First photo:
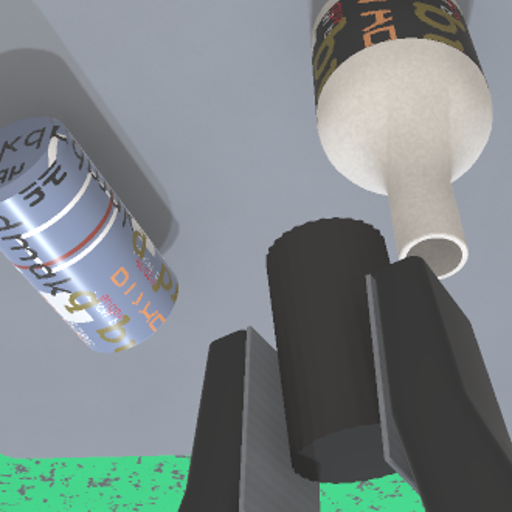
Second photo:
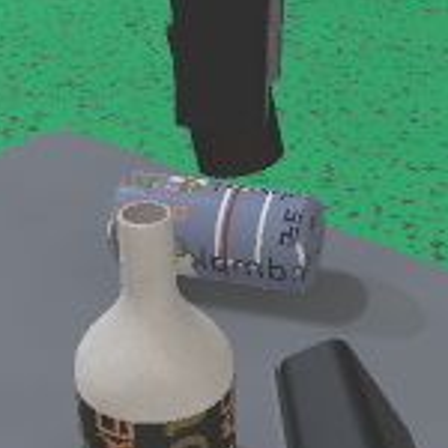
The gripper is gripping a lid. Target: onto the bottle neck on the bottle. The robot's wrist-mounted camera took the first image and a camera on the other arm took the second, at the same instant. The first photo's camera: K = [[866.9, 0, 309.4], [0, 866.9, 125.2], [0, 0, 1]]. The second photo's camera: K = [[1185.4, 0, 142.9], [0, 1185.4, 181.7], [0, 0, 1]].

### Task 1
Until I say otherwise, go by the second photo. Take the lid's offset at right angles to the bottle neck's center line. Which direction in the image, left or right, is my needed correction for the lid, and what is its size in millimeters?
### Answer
Left, 20.9 mm
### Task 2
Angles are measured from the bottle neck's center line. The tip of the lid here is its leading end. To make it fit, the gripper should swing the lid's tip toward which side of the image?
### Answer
Left
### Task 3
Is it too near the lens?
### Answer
No
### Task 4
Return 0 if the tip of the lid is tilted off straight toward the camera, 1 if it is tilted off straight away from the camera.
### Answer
0
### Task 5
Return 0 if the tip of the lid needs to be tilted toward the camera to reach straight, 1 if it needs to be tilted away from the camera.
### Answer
1
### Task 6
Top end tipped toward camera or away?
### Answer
away
